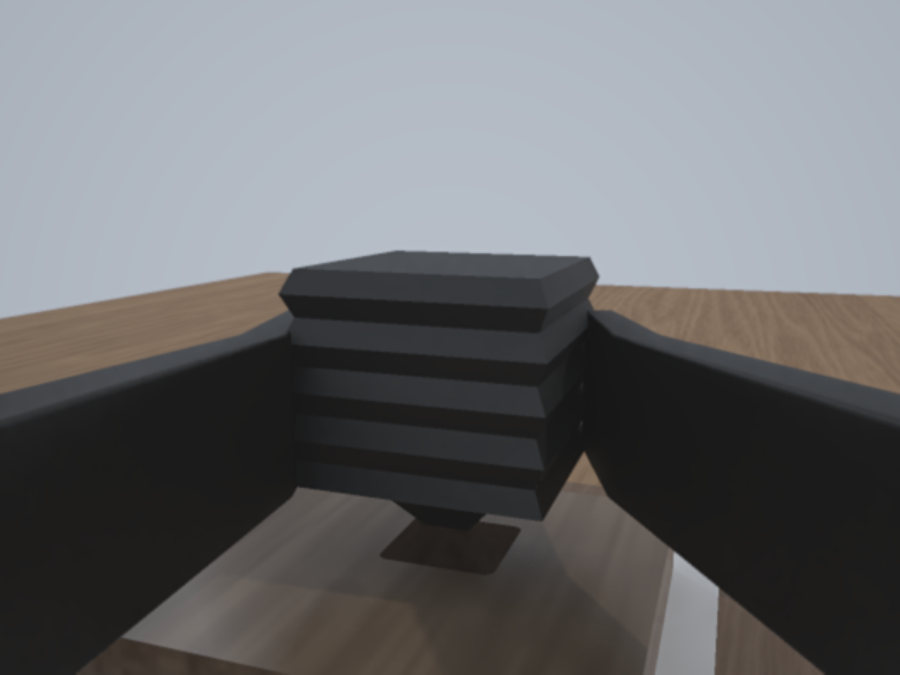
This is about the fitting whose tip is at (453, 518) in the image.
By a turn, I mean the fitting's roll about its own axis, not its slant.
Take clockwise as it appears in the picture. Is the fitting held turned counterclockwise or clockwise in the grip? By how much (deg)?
19.3° clockwise
